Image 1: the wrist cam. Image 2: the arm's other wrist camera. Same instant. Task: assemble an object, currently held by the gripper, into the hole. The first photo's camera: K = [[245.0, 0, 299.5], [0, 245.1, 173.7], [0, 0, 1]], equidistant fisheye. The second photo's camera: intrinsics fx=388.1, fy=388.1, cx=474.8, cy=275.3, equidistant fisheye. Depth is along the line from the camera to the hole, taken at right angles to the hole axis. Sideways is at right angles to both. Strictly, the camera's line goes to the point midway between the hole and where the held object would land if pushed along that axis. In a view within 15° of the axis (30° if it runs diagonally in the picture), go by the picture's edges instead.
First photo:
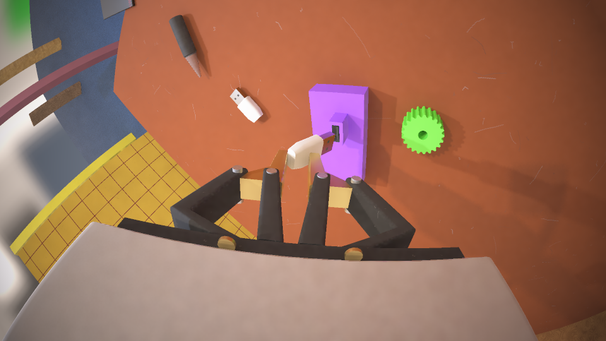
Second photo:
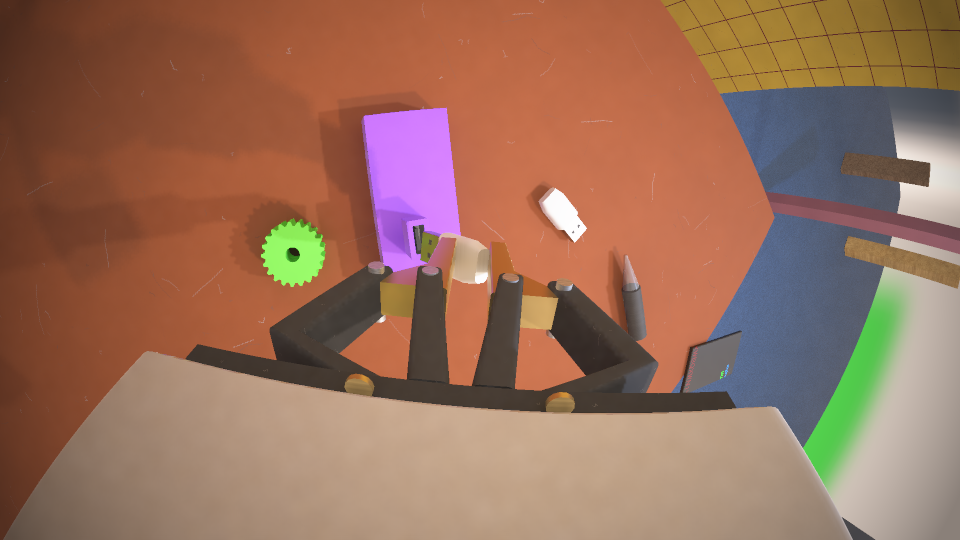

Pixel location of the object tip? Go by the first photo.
(331, 140)
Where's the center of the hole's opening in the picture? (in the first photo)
(335, 133)
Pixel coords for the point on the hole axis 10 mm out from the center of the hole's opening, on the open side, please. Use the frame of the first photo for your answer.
(331, 141)
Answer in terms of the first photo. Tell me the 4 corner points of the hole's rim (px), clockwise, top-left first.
(331, 124), (339, 125), (339, 142), (332, 141)
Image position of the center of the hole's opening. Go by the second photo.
(420, 239)
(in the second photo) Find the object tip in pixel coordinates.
(425, 245)
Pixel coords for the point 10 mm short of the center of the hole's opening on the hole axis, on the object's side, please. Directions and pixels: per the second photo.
(425, 243)
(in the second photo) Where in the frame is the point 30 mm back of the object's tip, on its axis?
(476, 264)
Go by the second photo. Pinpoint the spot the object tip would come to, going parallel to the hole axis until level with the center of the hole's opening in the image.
(420, 241)
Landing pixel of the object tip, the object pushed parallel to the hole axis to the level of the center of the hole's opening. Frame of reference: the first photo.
(335, 132)
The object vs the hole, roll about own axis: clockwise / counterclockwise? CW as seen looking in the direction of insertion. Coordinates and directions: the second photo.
clockwise
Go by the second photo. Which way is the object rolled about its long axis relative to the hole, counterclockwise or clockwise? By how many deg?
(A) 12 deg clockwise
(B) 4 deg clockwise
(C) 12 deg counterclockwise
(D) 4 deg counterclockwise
A
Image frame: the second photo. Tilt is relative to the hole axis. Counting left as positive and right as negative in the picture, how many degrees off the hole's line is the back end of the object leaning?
-23°
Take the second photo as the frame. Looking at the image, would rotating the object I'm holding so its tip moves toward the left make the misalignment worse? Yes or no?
Yes
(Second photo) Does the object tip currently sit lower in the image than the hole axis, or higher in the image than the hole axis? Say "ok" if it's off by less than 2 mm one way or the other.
ok
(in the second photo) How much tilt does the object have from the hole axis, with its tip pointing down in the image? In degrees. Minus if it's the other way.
-5
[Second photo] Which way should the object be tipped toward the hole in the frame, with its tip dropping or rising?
dropping
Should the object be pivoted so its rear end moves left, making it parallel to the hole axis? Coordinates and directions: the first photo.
no
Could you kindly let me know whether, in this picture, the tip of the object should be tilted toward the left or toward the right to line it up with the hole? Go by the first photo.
The tip should be tilted toward the left.
